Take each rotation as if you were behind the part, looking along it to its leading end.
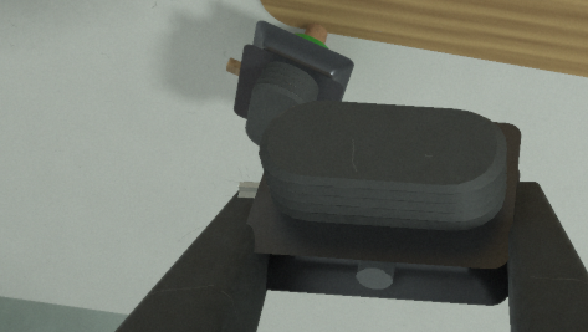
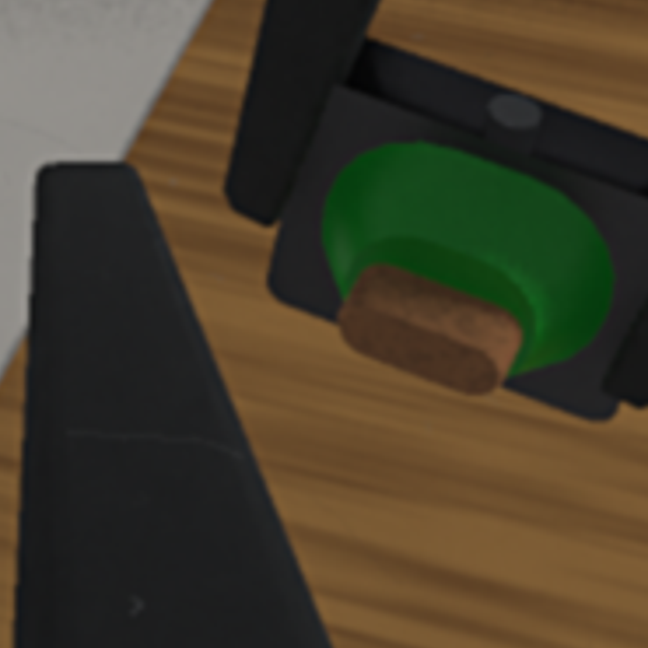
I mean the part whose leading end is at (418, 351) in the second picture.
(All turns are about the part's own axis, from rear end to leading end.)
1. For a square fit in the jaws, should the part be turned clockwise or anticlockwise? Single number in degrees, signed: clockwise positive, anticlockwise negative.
-7
